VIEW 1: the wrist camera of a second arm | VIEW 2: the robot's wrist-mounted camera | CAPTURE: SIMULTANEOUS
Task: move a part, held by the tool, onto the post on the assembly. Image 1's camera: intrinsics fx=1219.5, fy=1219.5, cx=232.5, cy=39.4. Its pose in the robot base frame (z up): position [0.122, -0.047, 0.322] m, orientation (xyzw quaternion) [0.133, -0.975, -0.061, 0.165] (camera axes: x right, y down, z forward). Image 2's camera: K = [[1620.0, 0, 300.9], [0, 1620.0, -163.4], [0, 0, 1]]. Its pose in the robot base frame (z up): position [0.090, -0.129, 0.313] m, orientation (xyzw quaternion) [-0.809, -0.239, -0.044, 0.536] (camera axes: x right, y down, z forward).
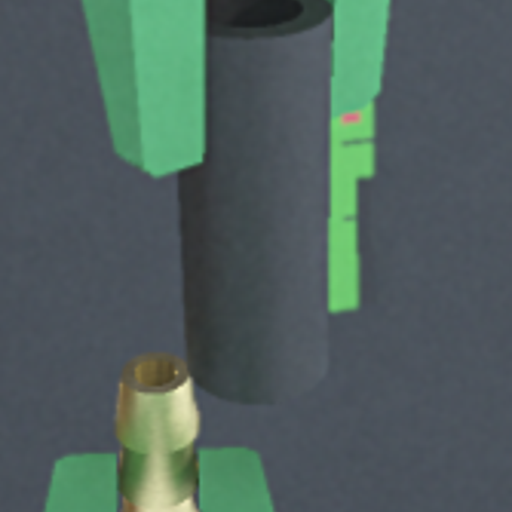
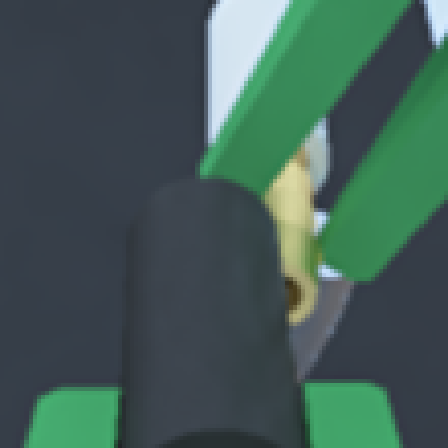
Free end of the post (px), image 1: (155, 372)
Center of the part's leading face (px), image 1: (257, 360)
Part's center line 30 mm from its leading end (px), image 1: (252, 88)
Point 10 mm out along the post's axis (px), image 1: (153, 289)
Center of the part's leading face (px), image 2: (203, 243)
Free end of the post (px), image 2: (280, 295)
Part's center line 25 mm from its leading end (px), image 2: (210, 405)
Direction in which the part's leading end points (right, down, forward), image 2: [-0.08, -0.28, 0.96]
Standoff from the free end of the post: 3 mm
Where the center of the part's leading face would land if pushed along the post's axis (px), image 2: (203, 229)
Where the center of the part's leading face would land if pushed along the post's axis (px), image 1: (257, 382)
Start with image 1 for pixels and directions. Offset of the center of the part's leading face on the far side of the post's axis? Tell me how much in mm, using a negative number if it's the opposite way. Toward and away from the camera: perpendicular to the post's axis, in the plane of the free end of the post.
-2
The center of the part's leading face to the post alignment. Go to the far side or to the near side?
Far side
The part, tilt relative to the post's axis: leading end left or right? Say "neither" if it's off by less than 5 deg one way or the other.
neither
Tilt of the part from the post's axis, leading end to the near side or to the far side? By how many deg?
Far side, 1 deg
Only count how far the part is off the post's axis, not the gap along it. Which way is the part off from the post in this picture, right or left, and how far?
Right, 10 mm
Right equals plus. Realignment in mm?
-10 mm
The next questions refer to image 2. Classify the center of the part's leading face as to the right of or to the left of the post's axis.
Left
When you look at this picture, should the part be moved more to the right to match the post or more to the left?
right
